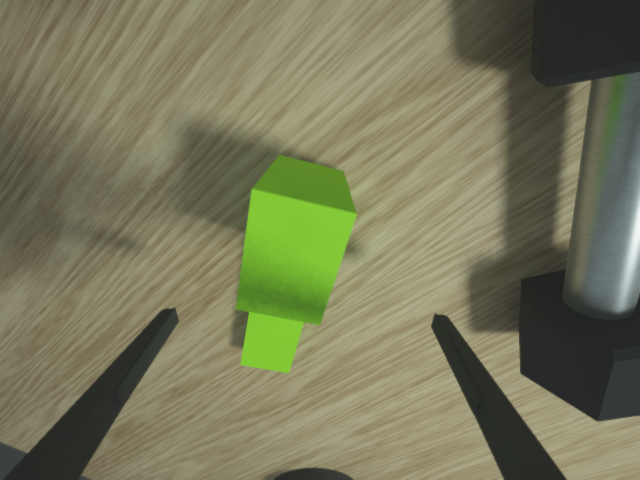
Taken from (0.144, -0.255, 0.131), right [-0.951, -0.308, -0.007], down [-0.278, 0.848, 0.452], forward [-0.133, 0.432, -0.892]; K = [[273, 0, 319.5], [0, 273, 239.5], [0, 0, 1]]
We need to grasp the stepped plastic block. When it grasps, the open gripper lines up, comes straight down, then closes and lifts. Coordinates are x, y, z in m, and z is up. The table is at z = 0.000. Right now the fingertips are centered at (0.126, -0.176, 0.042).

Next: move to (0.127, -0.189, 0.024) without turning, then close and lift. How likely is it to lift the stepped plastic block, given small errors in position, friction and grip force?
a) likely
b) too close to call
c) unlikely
b

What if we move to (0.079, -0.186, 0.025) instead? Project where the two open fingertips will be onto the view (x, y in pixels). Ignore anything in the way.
(293, 297) and (516, 302)

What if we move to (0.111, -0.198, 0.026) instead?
(231, 261) and (472, 266)

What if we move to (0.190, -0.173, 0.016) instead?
(65, 248) and (290, 253)
